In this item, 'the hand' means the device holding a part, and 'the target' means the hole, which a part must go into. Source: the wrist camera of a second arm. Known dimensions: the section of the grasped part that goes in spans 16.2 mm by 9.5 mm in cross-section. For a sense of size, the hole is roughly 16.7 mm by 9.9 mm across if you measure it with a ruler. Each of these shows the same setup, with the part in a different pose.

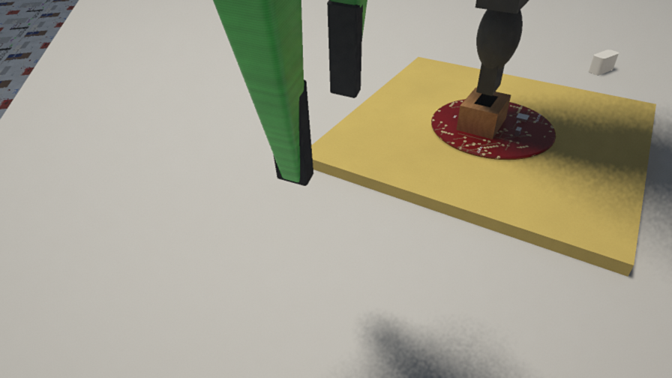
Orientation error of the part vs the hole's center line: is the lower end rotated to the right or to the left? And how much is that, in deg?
0°

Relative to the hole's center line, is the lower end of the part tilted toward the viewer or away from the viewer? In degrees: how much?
0°

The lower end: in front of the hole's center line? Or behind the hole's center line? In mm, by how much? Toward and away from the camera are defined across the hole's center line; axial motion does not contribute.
0 mm

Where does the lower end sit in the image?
(488, 89)

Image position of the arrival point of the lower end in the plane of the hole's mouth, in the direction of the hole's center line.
(486, 100)

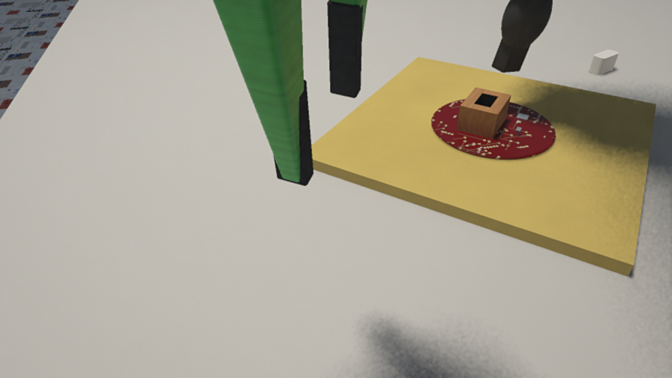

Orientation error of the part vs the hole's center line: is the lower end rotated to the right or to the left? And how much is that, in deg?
Left, 10°

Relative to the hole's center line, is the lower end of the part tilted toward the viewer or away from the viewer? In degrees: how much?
Toward, 5°

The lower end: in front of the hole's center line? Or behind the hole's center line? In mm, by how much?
Behind, 26 mm

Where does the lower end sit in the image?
(505, 69)

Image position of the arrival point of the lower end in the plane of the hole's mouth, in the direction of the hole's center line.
(502, 84)
